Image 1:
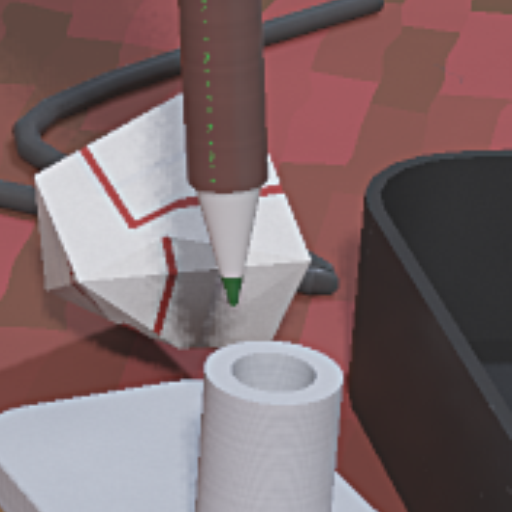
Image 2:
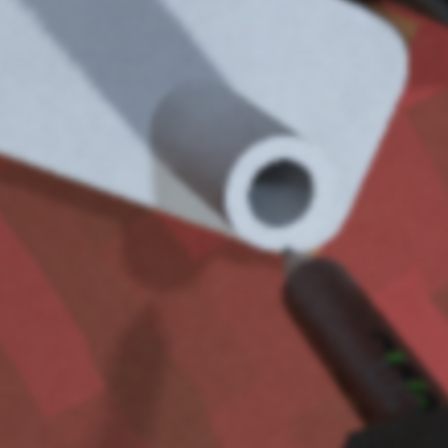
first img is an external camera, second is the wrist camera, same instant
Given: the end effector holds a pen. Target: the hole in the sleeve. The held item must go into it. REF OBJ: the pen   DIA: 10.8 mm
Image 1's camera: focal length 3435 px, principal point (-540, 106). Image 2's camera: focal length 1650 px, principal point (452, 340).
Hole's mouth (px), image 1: (273, 372)
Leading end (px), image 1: (233, 304)
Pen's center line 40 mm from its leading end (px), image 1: (220, 27)
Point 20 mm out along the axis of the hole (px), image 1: (283, 242)
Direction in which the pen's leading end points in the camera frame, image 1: [0.12, 0.94, 0.33]
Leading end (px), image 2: (285, 249)
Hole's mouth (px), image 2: (281, 193)
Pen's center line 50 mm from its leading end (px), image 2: (383, 381)
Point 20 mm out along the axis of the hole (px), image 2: (329, 231)
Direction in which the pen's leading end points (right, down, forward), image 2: [-0.34, -0.38, 0.86]
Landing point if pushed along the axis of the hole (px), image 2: (260, 227)
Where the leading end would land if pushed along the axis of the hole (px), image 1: (228, 376)
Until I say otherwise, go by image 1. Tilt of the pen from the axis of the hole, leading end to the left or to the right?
Right
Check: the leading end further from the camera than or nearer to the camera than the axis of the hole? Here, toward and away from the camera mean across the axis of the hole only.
Nearer
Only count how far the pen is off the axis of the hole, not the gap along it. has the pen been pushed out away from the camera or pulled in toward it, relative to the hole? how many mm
pulled in toward the camera, 2.3 mm
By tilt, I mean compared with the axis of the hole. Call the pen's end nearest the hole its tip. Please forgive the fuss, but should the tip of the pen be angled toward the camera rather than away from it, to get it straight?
No
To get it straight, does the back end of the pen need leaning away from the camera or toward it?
Toward the camera
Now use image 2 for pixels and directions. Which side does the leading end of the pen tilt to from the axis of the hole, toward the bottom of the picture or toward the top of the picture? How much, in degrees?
0 degrees
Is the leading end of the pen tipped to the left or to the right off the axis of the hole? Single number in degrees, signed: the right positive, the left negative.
7
